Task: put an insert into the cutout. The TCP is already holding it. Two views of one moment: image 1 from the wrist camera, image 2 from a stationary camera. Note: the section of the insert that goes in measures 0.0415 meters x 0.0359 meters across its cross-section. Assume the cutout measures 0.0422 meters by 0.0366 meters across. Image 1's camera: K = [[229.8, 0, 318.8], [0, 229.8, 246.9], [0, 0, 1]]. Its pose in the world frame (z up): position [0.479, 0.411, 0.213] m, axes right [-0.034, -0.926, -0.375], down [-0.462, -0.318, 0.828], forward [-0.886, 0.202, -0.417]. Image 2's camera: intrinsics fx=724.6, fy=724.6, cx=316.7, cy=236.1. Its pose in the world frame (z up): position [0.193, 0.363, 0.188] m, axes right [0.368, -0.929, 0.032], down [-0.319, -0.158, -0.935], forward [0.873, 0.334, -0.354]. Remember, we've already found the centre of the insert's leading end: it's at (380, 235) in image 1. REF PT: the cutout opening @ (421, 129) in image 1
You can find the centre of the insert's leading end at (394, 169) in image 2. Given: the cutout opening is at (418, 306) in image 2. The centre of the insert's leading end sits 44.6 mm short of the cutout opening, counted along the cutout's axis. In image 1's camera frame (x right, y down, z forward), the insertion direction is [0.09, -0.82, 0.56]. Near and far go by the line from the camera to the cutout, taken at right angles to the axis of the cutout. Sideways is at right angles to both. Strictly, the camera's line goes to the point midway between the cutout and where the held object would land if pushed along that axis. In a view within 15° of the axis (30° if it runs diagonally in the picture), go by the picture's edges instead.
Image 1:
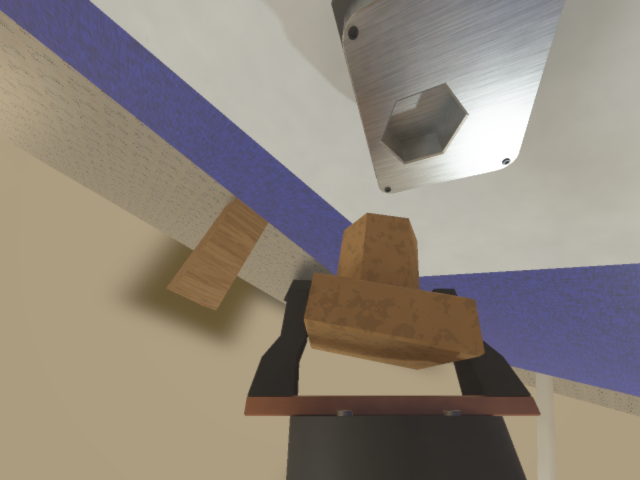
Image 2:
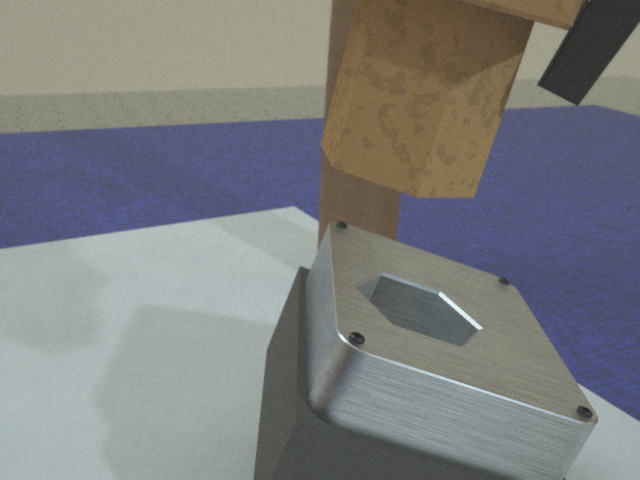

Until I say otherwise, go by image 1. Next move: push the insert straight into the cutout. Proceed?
No. Tilt the insert's tail end 6.1° to the right, pivoting on its leading end. Turn it 22.6° anticlockwise, as seen from its tail end. Move the insert 30 mm to the right and 28 mm toward the viewer. Then push it straight in.
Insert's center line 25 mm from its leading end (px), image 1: (377, 275)
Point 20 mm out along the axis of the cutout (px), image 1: (428, 151)
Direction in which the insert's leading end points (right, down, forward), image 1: [0.18, -0.83, 0.52]
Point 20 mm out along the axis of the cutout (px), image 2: (444, 251)
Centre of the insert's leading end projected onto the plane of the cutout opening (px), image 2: (331, 319)
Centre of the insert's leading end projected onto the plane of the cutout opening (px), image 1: (376, 183)
